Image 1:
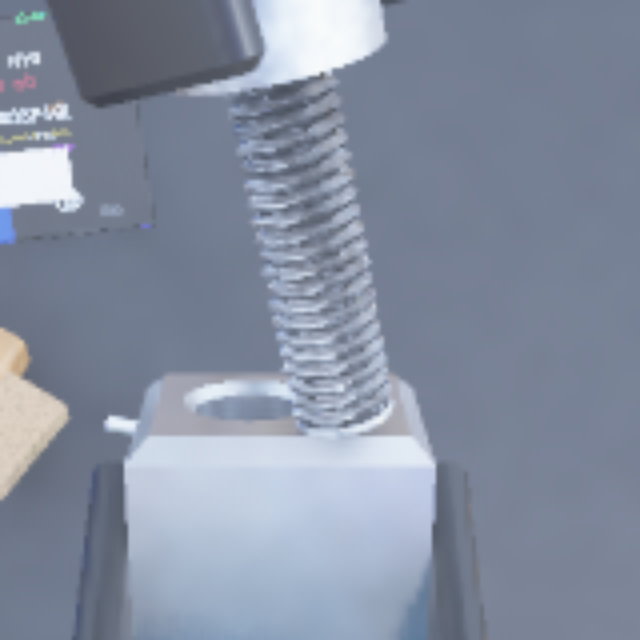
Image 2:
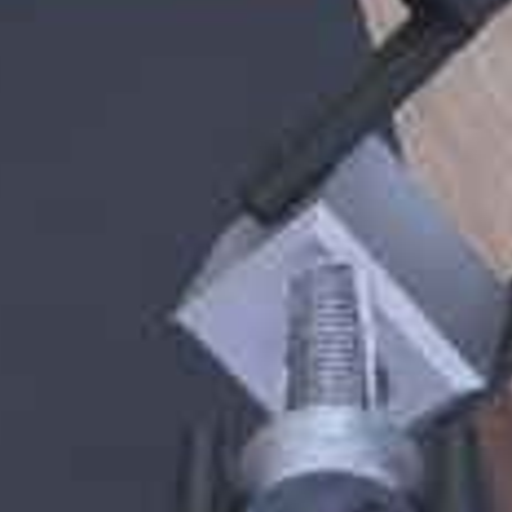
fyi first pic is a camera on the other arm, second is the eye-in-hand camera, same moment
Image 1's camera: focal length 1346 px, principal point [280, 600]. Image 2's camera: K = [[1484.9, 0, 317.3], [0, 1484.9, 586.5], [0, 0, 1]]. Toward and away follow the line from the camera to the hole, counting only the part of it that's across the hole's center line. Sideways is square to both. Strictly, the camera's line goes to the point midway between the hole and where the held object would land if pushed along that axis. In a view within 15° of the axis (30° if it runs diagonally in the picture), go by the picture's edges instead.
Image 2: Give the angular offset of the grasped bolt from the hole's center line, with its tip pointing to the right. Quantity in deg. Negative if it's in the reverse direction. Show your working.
Tip at [332, 292]
20 mm back along its center line: [330, 428]
If it were straight, that would be at [278, 410]
The difference has a component of 55.8 px to the right
At about 12.21 px/mm, that's 55.8 / 12.21 = 4.6 mm
Its back end leans asin(4.6 / 20) = 13° that way, so its tip points to the left
Answer: -13

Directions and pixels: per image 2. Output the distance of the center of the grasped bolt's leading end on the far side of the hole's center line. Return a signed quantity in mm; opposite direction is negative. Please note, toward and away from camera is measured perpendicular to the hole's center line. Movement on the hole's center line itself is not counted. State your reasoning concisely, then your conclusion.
Image 2: tip at [332, 292], hole at [333, 383]
Image 1: tip at [345, 416], hole at [250, 400]
Let g be the gap along the axis, d the offset away from image 2's camera, and s the offset to the right in image 2
s ≈ -3.5 mm
In image 2 it looks -7.6 mm out along the axis: 0.57 g + 0.82 d + 0.02 s = -7.6
In image 1 it looks -1.3 mm out along the axis: 0.96 g + 0.27 d - 0.12 s = -1.3
Solving: g = 1.0 mm, d = -9.9 mm
Answer: -9.9

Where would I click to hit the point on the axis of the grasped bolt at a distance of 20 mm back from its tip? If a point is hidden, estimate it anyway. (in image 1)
[294, 159]

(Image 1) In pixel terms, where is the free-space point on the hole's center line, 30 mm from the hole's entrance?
[246, 6]

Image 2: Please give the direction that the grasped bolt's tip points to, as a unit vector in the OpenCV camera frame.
[0.02, -0.70, 0.71]

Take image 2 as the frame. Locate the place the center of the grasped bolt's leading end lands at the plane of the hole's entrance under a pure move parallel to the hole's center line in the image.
[335, 287]

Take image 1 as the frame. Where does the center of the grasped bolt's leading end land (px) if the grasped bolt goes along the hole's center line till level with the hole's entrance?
[344, 427]
